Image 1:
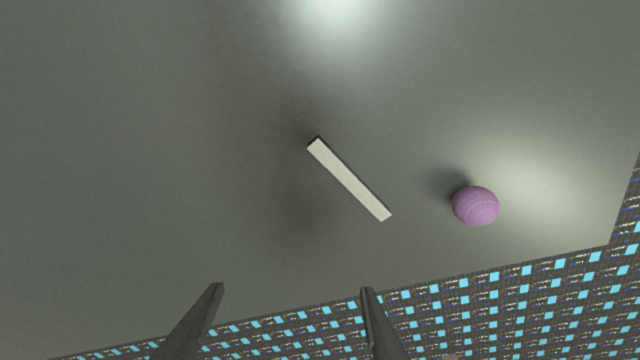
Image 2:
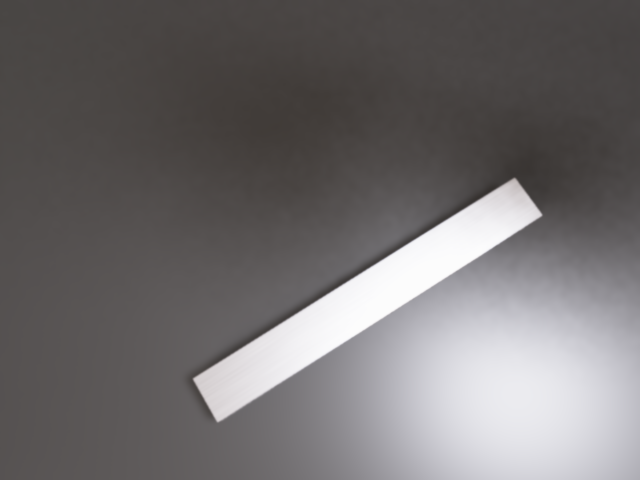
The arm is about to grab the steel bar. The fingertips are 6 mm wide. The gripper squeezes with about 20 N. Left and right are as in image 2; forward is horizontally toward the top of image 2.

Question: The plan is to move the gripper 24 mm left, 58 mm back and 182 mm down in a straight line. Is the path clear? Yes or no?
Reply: Yes
